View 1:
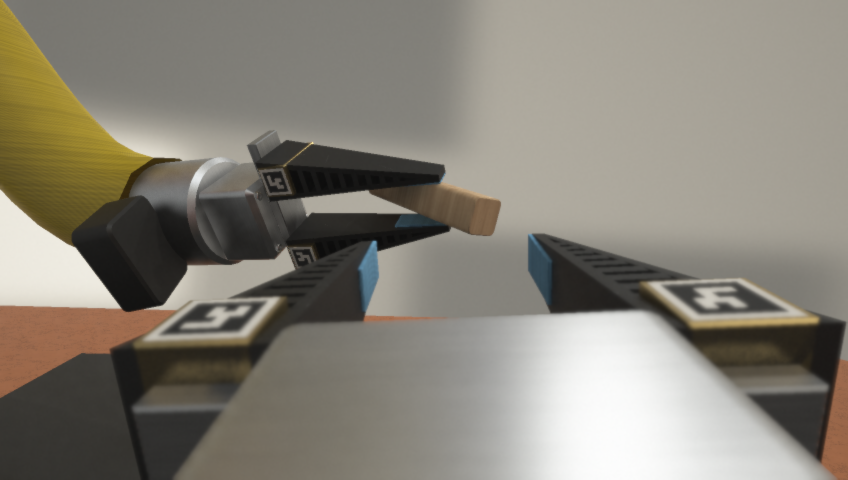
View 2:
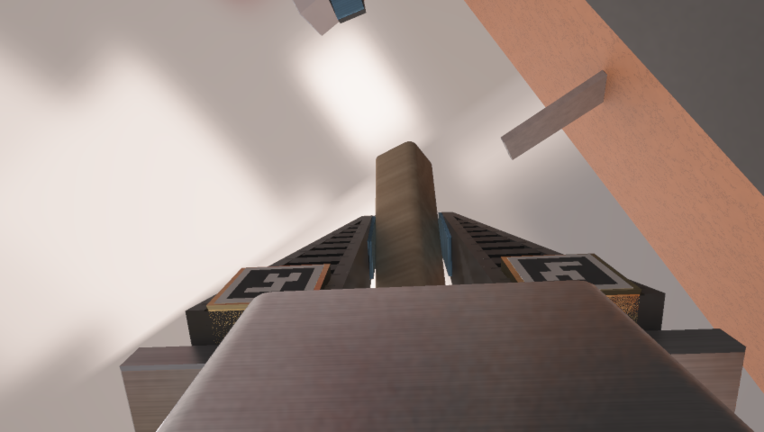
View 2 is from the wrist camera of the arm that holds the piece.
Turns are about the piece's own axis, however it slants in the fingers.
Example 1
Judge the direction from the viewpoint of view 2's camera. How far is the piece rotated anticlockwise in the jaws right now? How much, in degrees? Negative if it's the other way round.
+30
